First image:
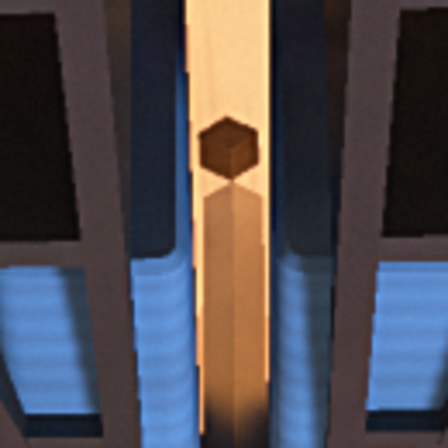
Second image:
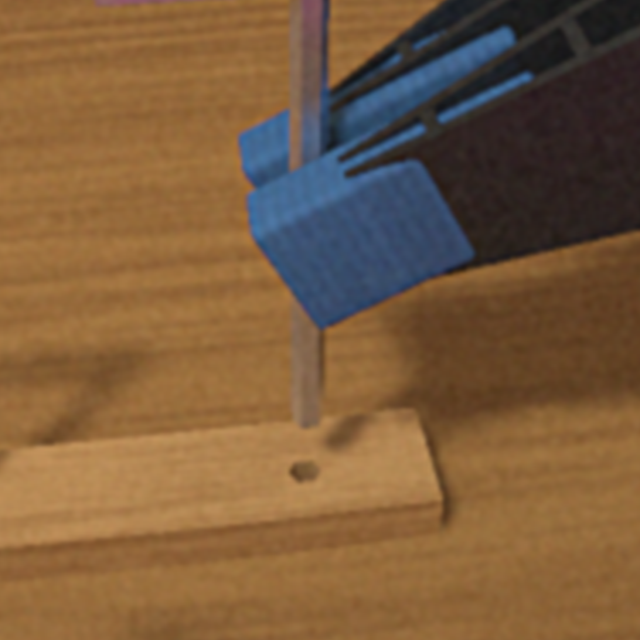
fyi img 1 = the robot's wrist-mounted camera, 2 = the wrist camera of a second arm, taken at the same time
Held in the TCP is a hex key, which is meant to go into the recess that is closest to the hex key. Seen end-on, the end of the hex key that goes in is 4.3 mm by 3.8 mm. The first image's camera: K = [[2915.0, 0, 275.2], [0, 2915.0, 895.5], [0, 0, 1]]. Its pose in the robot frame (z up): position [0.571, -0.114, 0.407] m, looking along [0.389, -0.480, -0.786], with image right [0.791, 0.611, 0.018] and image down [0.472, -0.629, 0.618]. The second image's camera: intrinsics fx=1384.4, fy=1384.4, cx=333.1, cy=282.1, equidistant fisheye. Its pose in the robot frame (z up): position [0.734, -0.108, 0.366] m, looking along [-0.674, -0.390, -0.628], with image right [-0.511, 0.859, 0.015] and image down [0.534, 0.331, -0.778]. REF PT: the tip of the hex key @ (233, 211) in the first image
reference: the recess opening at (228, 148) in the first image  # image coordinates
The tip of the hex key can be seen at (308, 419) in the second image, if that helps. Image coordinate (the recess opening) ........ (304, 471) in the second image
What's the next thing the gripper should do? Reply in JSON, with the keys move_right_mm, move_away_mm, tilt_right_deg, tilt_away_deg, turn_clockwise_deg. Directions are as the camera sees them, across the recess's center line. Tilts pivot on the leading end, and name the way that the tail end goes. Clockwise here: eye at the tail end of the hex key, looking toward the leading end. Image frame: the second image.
{"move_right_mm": -0.4, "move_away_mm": 0.2, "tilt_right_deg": 0, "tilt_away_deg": 0, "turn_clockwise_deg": -2}
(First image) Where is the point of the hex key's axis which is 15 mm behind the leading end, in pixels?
(234, 320)
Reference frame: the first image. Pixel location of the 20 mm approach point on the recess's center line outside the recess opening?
(230, 285)
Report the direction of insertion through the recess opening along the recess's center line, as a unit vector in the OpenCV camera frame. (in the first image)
[-0.02, -0.62, 0.79]
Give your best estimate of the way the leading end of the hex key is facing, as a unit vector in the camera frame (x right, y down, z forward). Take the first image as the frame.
[-0.01, -0.62, 0.79]
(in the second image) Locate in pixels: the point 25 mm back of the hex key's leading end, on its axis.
(308, 274)
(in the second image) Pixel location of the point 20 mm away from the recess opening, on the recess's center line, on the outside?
(304, 366)
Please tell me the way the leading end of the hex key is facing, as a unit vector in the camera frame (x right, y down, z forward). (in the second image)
[-0.01, 0.78, 0.62]
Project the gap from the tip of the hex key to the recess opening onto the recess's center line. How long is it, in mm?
10.4 mm
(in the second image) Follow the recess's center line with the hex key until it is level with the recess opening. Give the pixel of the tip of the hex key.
(307, 472)
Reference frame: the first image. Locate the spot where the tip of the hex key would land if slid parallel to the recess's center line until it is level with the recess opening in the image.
(232, 142)
